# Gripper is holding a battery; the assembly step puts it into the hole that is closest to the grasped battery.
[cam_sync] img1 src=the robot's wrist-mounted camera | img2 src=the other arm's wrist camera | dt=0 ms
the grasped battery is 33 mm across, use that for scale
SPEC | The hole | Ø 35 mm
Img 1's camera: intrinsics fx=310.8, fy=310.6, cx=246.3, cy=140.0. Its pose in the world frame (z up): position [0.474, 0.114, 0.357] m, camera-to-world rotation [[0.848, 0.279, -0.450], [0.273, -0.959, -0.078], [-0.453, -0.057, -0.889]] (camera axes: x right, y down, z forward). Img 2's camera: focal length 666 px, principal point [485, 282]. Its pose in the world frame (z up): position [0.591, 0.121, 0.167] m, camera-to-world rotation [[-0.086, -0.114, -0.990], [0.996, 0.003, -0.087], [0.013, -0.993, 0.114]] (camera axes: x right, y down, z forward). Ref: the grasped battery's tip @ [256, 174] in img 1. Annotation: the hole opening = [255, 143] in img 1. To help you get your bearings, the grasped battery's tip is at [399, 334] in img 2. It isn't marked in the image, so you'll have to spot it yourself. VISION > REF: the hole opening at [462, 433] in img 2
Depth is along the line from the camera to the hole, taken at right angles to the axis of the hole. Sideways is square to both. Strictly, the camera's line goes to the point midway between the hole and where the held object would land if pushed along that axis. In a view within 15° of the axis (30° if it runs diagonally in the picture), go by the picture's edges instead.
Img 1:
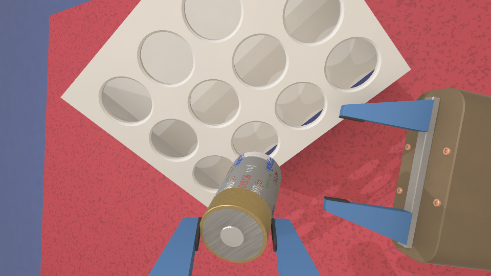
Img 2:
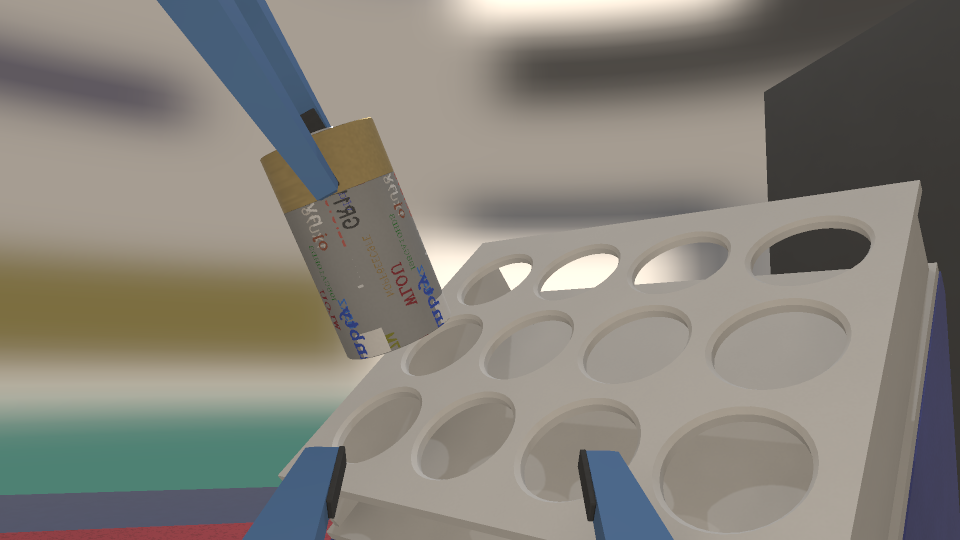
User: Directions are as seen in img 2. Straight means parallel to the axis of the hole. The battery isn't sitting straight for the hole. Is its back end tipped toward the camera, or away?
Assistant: Away
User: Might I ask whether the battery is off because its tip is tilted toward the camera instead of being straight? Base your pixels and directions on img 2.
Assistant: Yes
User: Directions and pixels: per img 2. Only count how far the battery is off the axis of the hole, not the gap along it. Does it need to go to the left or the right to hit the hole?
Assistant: left
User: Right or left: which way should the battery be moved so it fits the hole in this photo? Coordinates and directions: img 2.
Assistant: left
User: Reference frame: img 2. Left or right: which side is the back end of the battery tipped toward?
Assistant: Right
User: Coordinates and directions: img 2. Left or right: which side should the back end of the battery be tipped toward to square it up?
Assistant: Left
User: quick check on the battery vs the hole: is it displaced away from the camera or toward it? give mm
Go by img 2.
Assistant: away from the camera, 1.2 mm
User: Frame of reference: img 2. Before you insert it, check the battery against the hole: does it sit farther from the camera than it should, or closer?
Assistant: Farther
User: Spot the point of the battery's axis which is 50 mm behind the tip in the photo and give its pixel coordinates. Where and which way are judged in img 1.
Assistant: [238, 221]
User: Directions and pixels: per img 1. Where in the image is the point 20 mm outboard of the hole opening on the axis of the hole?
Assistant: [256, 157]
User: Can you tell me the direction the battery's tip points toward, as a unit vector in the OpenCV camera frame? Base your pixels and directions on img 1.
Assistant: [0.21, -0.37, 0.91]
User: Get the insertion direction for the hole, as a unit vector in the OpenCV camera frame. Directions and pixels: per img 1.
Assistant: [-0.01, -0.50, 0.86]
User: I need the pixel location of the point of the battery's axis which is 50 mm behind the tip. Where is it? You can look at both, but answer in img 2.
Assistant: [332, 175]
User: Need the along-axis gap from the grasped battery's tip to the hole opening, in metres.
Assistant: 0.0406 m
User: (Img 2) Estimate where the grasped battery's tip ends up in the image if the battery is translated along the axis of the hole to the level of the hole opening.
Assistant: [463, 430]
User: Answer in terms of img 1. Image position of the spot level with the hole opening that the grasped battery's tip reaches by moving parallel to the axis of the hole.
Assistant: [254, 142]
